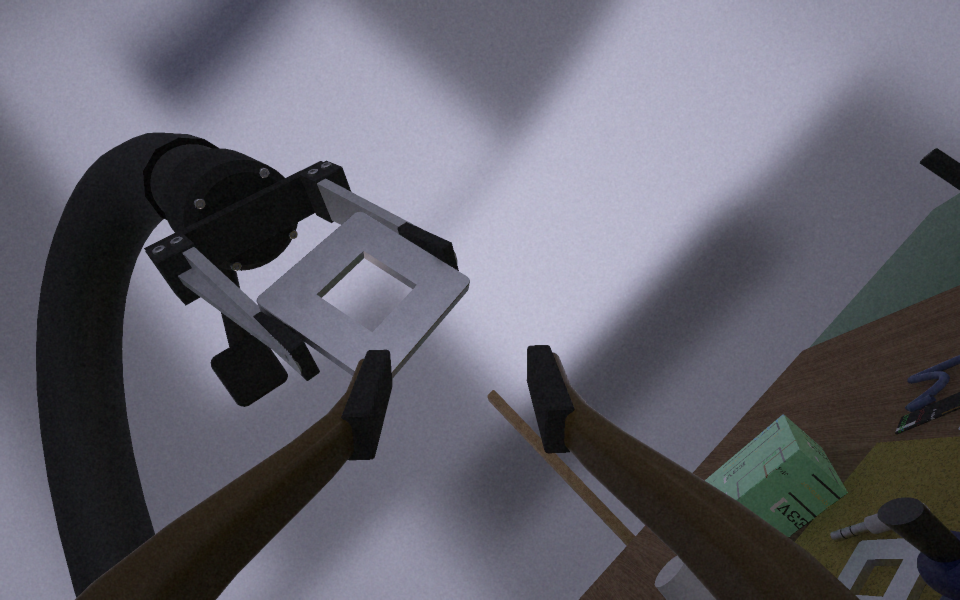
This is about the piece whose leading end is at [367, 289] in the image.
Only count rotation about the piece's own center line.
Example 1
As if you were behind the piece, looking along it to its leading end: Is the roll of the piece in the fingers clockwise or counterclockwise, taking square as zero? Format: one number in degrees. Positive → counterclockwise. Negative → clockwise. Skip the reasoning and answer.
-12
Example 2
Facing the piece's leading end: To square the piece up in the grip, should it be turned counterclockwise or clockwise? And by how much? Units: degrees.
Clockwise, 12 degrees
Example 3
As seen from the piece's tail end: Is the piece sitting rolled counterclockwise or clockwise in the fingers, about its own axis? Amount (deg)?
Clockwise, 12 degrees
